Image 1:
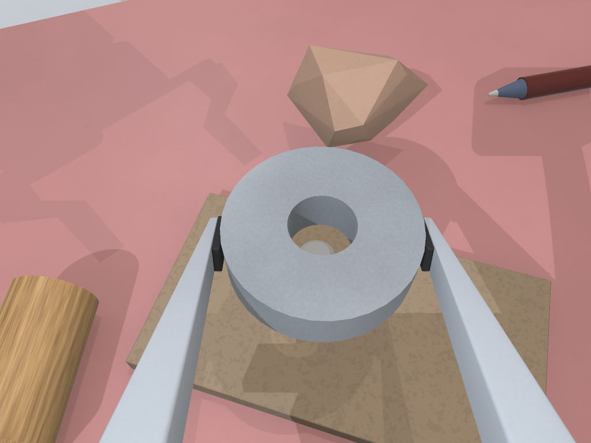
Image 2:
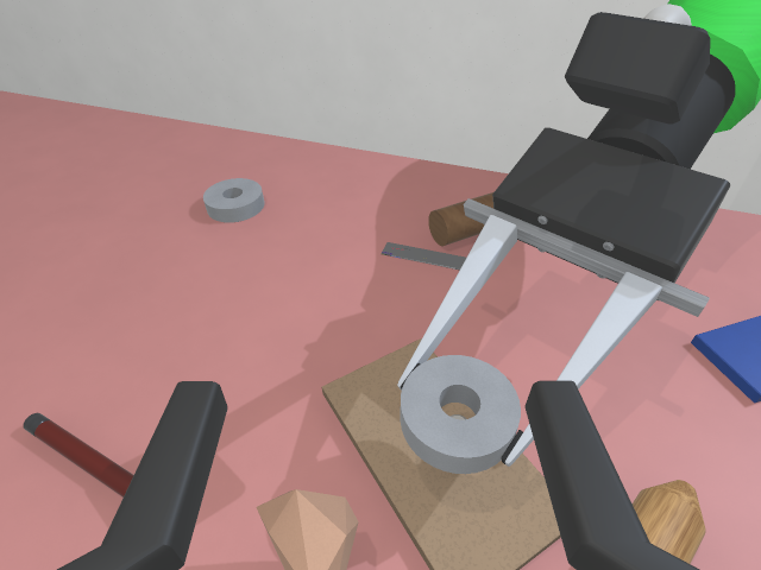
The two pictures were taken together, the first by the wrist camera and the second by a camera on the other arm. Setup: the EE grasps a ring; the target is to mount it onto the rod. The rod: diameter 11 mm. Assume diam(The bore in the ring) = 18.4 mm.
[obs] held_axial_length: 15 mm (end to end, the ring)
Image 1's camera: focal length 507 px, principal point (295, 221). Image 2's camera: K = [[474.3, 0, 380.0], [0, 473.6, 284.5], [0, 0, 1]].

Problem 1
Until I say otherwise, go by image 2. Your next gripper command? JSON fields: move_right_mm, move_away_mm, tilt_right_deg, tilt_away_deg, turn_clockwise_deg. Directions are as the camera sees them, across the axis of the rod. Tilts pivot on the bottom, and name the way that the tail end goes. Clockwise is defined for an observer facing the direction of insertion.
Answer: {"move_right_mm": 0.8, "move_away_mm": -0.7, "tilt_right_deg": 0, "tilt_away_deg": 0, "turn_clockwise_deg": 0}
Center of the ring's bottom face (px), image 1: (320, 251)
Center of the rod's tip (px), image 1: (316, 253)
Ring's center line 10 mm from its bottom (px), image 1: (321, 233)
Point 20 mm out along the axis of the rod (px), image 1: (318, 215)
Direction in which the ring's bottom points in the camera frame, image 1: [0.00, 0.54, 0.84]
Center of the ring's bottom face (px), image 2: (457, 419)
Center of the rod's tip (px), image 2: (458, 422)
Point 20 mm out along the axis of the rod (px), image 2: (462, 398)
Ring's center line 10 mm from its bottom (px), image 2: (458, 407)
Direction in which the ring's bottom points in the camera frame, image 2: [0.02, 0.73, 0.68]
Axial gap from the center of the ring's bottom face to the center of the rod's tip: 2 mm
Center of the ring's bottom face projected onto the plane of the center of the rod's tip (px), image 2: (456, 421)
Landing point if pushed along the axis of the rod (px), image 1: (320, 254)
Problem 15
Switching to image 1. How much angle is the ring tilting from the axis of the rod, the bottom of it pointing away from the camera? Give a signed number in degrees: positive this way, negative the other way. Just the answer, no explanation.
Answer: -0.1
